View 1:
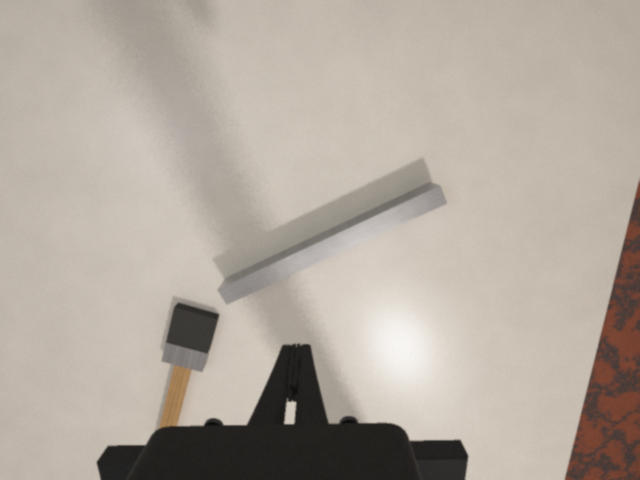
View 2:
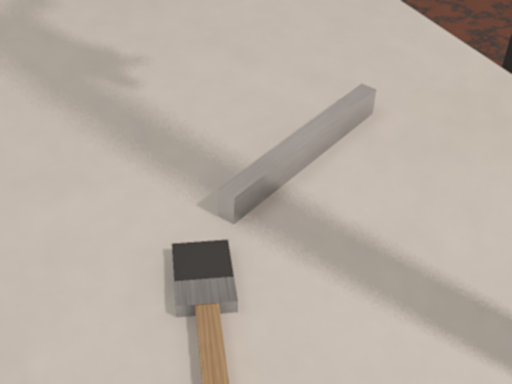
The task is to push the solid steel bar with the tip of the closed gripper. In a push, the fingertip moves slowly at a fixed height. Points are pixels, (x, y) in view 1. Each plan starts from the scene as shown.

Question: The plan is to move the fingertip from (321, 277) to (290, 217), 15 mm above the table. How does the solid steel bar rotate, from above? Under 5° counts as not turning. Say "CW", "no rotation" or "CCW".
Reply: CW

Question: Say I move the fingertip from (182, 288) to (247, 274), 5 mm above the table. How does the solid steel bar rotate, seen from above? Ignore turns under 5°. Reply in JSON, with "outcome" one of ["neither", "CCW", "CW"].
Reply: {"outcome": "neither"}
